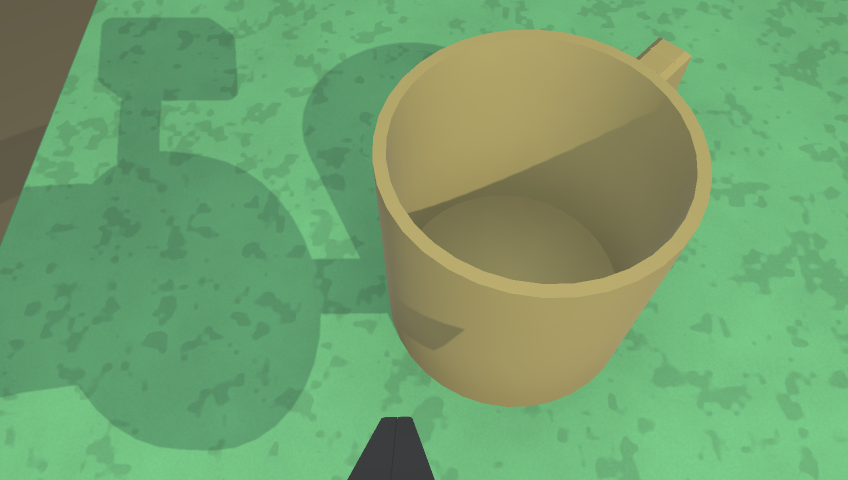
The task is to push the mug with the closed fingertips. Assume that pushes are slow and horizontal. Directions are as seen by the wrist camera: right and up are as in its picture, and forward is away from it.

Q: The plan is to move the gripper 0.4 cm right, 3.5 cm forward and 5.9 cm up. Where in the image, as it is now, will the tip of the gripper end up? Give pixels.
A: (417, 179)

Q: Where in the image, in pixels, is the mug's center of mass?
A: (529, 231)

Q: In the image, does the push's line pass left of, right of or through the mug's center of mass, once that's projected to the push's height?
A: Left of it

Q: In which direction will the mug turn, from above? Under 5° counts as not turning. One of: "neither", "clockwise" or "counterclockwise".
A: clockwise

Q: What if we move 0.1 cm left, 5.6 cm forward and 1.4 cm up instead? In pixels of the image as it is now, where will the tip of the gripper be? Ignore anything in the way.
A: (399, 329)

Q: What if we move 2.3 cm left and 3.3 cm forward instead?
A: (319, 389)
